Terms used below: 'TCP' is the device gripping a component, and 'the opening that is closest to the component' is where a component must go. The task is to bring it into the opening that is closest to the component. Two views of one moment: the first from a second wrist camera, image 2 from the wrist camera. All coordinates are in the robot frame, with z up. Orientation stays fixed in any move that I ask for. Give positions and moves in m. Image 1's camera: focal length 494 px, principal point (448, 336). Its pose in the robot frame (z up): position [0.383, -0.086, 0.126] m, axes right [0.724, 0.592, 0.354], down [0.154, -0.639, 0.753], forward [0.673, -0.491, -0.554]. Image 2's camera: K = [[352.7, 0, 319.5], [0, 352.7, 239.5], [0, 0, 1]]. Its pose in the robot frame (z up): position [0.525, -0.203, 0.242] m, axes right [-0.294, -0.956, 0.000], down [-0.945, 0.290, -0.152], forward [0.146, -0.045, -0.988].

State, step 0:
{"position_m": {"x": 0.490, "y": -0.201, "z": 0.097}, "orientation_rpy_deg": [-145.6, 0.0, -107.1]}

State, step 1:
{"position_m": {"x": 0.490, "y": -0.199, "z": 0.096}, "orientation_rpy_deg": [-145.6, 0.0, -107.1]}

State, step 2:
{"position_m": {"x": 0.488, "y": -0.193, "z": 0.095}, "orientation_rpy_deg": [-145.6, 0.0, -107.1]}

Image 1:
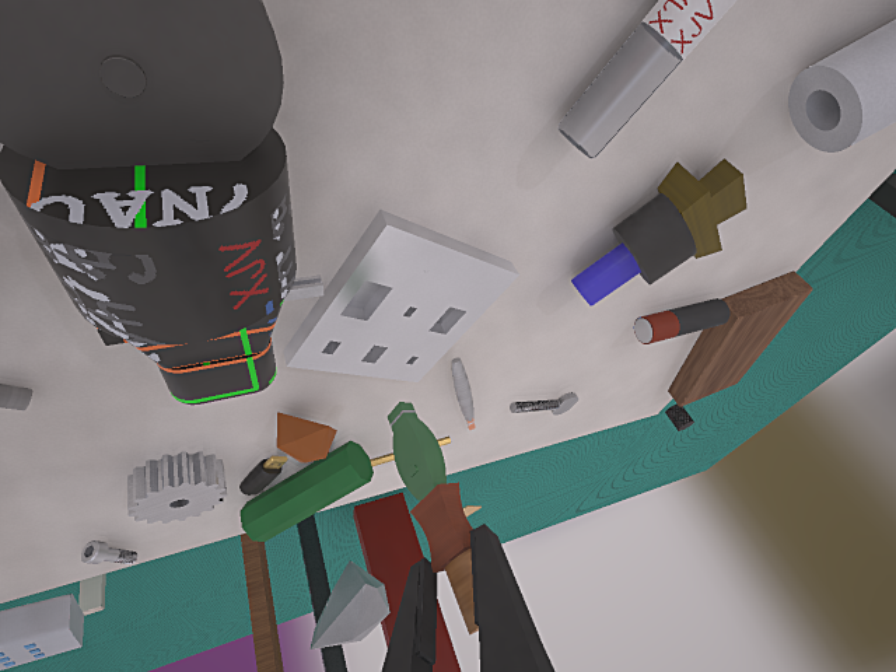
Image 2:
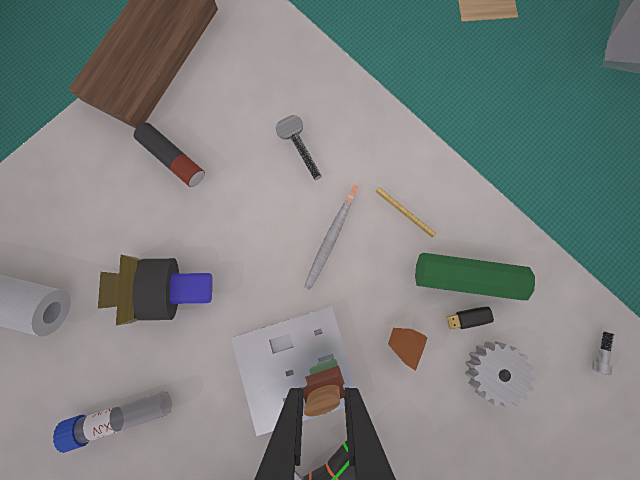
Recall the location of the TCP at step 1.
{"x": 0.490, "y": -0.199, "z": 0.096}
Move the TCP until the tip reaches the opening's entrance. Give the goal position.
{"x": 0.486, "y": -0.193, "z": 0.071}
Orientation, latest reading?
[-145.6, 0.0, -107.1]
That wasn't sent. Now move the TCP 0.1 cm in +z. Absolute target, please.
{"x": 0.488, "y": -0.193, "z": 0.096}
